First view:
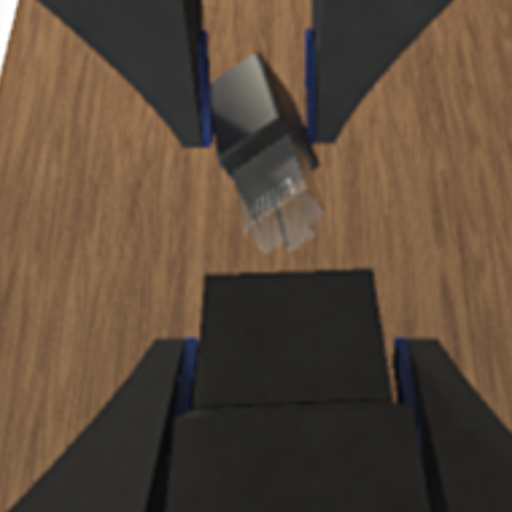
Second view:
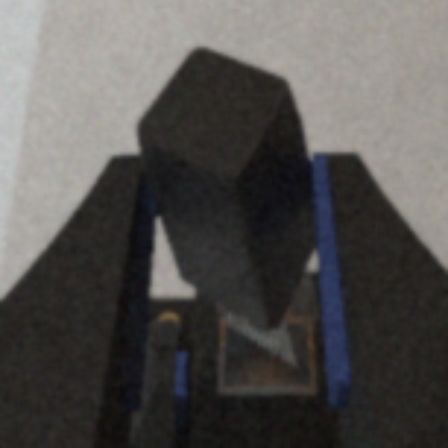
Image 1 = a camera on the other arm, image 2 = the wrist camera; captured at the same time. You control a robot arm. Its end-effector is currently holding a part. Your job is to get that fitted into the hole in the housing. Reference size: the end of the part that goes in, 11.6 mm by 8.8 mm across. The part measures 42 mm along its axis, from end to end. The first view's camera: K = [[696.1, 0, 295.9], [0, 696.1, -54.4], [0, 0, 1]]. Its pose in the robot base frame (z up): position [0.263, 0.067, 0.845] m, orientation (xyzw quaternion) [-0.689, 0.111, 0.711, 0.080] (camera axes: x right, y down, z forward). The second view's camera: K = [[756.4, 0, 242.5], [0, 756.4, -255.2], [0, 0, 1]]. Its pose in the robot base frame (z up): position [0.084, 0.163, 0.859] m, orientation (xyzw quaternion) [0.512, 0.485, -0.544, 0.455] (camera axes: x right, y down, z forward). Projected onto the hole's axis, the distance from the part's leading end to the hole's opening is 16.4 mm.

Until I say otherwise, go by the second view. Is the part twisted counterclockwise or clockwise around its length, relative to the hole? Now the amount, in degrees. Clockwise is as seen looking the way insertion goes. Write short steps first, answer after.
Across its tip, its midline runs from (253,352) to (285,285)
Matched to the hole, that would run from (270,357) to (268,282)
So it's rolled about 31° clockwise
Answer: Clockwise, 31°
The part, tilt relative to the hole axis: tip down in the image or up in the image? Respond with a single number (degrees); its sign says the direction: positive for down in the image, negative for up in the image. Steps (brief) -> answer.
Tip at (269,318)
30 mm back along its center line: (232,176)
If it were straight, that would be at (276,224)
The difference has a component of 50.9 px up in the image
At about 9.68 px/mm, that's 50.9 / 9.68 = 5.3 mm
Its tail end leans asin(5.3 / 30) = 10° that way, so its tip points down in the image
Answer: 10
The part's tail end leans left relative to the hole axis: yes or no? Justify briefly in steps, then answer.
Tip at (269,318)
30 mm back along its center line: (232,176)
If it were straight, that would be at (276,224)
The difference has a component of 44.0 px left
At about 8.95 px/mm, that's 44.0 / 8.95 = 4.9 mm
Its tail end leans asin(4.9 / 30) = 9° that way, so its tip points right
Answer: Yes
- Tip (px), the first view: (286,221)
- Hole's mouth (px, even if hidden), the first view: (289,322)
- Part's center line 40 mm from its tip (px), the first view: (250,93)
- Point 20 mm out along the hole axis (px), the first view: (285,204)
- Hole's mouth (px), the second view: (266,354)
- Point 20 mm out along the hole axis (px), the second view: (270,306)
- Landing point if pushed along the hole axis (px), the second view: (266,356)
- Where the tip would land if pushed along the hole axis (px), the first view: (289,321)
